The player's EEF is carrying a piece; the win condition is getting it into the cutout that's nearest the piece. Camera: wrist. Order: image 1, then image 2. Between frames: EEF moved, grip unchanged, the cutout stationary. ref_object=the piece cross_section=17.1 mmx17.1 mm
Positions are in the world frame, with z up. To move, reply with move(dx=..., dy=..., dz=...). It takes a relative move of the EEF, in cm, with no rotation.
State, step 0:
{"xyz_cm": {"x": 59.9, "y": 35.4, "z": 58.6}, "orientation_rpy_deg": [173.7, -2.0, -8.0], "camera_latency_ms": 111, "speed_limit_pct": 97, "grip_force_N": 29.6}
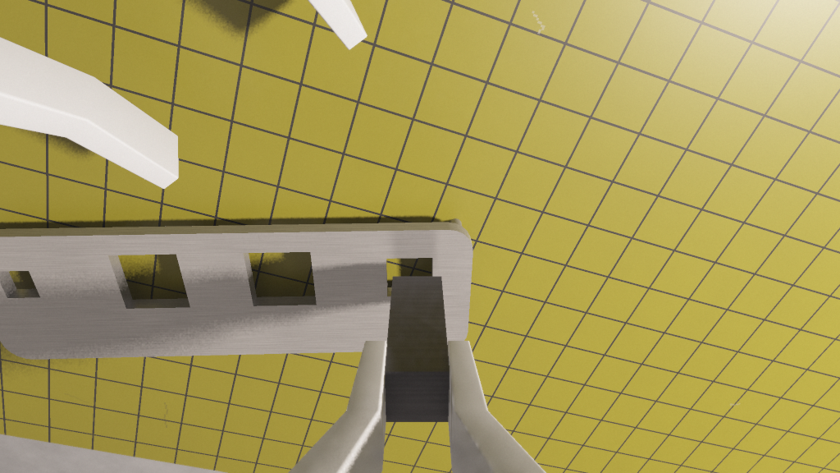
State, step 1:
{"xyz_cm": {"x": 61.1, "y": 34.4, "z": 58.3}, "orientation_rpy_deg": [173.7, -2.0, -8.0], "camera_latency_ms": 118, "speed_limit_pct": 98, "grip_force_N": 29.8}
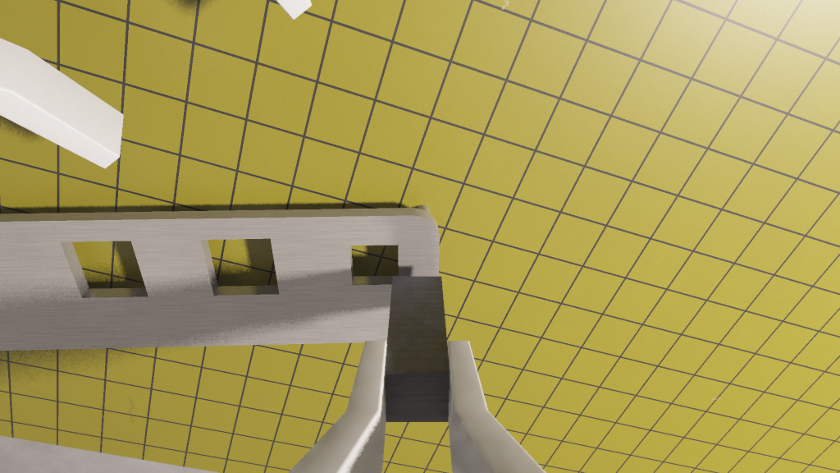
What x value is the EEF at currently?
61.1 cm
